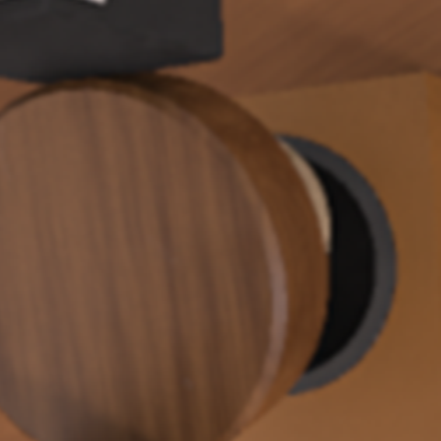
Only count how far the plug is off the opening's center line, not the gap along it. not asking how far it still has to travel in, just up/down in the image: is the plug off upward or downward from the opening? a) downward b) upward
b
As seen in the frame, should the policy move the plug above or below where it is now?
Below
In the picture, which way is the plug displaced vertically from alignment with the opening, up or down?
Up
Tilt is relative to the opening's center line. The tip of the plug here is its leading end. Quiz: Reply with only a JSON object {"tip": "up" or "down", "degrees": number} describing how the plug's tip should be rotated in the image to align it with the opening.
{"tip": "down", "degrees": 11.2}
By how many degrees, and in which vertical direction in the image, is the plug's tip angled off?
11.2° up
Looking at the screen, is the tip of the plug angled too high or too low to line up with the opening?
Too high
